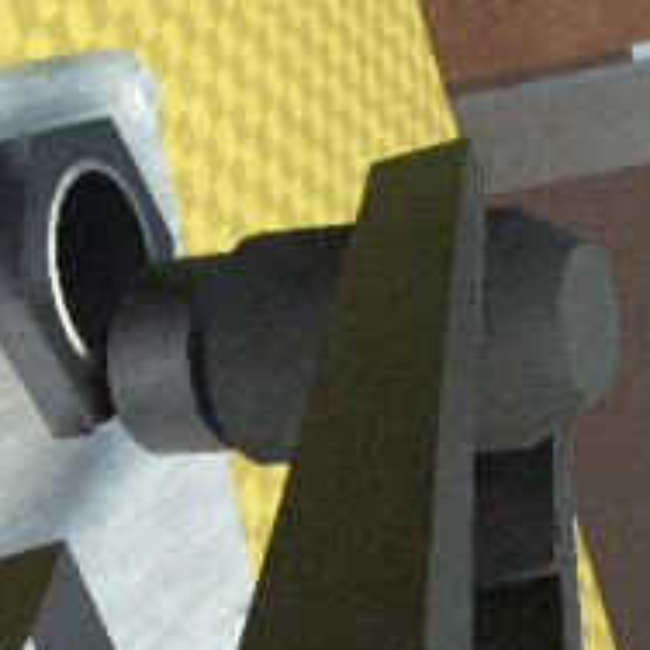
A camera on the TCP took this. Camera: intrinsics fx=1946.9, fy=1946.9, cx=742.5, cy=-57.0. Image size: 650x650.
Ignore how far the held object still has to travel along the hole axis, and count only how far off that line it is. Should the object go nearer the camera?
Yes

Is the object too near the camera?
No

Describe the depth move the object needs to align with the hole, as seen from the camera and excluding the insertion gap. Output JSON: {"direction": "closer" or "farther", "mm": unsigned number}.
{"direction": "closer", "mm": 2}

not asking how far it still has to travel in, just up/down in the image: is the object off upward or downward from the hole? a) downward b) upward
a

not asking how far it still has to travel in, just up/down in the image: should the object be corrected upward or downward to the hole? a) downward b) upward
b

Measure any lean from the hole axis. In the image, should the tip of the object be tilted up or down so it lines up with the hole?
down

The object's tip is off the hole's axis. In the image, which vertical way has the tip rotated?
Up

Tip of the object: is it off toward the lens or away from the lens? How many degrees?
Away from the lens, 8°

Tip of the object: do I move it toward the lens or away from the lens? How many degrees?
Toward the lens, 8°
